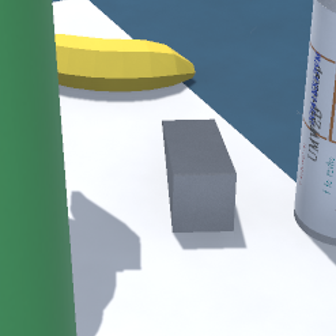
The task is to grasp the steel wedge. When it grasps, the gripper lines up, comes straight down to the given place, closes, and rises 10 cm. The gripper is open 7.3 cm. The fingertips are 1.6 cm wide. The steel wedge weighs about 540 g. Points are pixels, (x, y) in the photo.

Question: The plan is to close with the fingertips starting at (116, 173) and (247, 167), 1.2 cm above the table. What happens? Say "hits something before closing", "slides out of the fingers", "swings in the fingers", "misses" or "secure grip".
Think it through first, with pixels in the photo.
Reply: Way in: clear.
The fingers overlap it by 1.5 cm from their tips.
Width at the pads: 3.2 cm
Once gripped, the pads press on it head-on.
Weight: about 540 g
Center of mass: (197, 171), 0.2 cm horizontally from the middle of where it's gripped
The pads can hold that.
Answer: secure grip
